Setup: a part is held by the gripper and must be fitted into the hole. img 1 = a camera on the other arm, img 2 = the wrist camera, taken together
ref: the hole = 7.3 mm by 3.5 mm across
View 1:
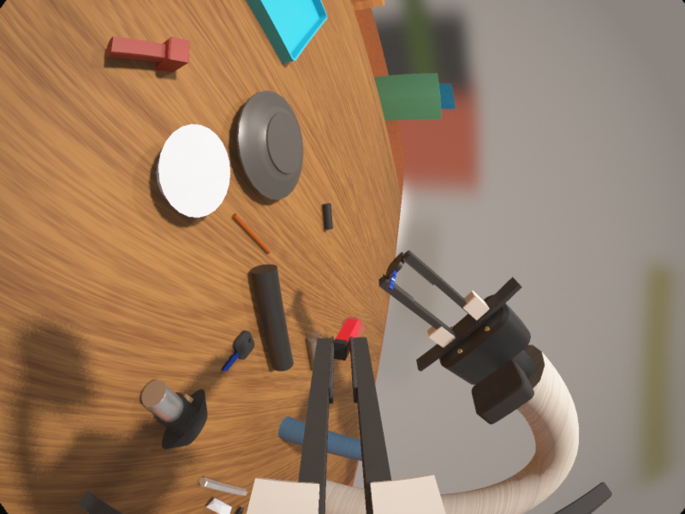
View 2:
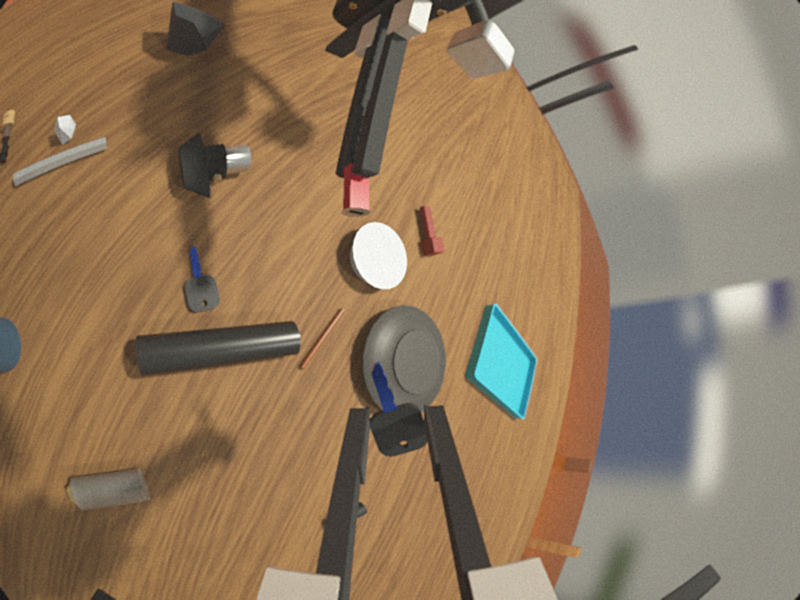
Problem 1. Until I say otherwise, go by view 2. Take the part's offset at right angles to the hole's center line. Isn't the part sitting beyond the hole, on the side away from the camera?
No
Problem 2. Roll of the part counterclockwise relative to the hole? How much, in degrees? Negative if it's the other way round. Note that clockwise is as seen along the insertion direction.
37.5
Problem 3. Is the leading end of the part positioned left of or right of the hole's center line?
right
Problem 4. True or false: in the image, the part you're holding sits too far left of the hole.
False
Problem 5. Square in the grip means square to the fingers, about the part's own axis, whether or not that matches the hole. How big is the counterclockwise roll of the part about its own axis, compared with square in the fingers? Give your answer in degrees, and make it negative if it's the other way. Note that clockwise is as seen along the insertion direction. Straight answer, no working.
-4.7
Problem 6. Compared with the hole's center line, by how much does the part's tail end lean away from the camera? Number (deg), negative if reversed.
9.6
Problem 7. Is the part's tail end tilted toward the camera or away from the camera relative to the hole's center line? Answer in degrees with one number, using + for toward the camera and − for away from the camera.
-9.6
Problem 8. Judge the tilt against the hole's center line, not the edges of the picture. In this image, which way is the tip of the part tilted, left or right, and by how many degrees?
Left, 15.2 degrees
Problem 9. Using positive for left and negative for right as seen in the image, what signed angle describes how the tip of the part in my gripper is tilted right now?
15.2°
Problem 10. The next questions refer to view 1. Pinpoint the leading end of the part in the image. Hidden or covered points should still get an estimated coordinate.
[390, 288]
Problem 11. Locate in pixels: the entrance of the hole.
[352, 326]
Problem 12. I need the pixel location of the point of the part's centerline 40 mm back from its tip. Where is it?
[396, 260]
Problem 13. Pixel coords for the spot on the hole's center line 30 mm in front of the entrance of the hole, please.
[364, 304]
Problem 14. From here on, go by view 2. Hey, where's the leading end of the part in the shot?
[376, 363]
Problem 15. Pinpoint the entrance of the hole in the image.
[355, 212]
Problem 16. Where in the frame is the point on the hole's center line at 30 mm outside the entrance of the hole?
[356, 280]
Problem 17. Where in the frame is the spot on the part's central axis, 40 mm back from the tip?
[404, 446]
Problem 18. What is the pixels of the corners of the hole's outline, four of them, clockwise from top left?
[346, 211], [351, 209], [365, 212], [360, 214]
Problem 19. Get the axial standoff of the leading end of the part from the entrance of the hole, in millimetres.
63.1 mm
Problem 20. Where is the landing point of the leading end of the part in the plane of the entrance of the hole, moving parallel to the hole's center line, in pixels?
[373, 203]
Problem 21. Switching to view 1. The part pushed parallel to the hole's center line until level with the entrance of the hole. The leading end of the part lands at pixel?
[375, 329]
